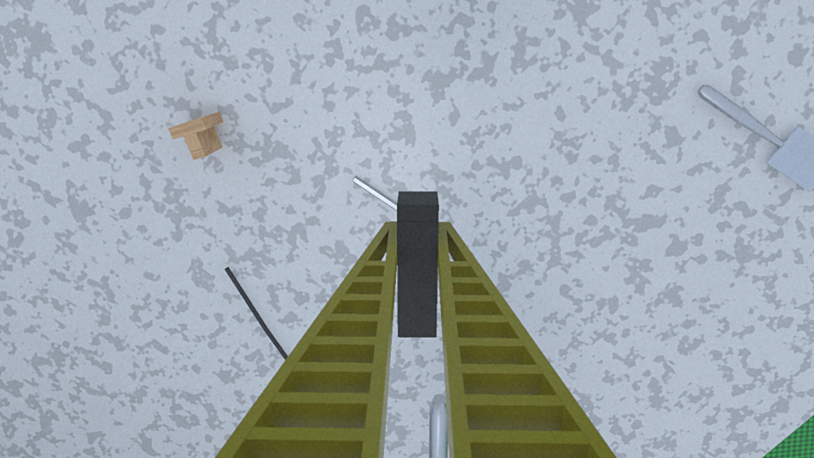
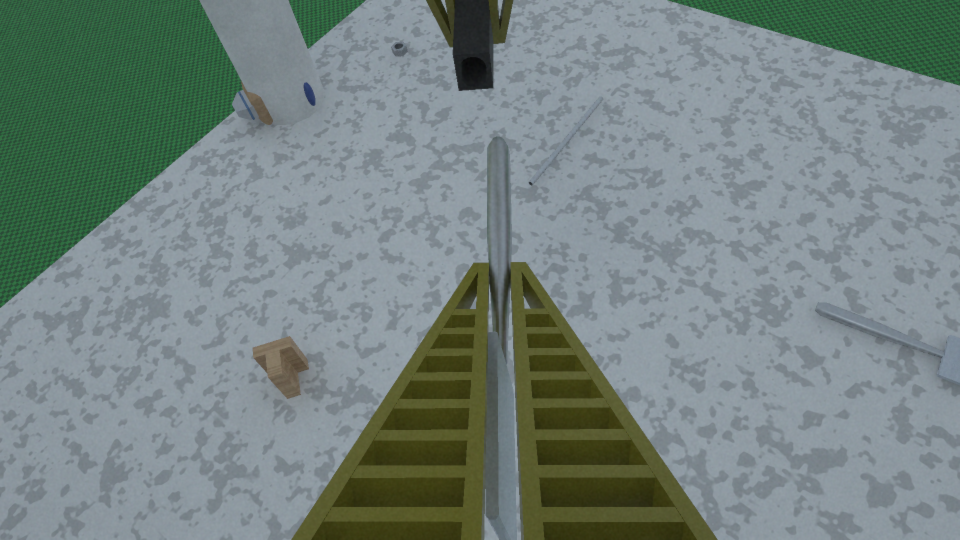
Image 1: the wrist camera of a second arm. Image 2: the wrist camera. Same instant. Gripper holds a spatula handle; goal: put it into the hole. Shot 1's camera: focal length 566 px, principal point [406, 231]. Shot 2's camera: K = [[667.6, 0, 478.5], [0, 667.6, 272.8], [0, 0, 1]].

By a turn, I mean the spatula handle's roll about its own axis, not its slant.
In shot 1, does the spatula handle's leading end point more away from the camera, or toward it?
Toward
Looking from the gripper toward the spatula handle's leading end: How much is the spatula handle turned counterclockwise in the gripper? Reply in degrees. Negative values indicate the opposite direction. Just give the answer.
7
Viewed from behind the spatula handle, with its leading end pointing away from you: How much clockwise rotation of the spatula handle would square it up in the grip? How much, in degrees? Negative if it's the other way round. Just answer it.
7
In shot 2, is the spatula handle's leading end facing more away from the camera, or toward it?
Away
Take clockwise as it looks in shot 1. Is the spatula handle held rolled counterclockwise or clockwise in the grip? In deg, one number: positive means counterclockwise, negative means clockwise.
-7
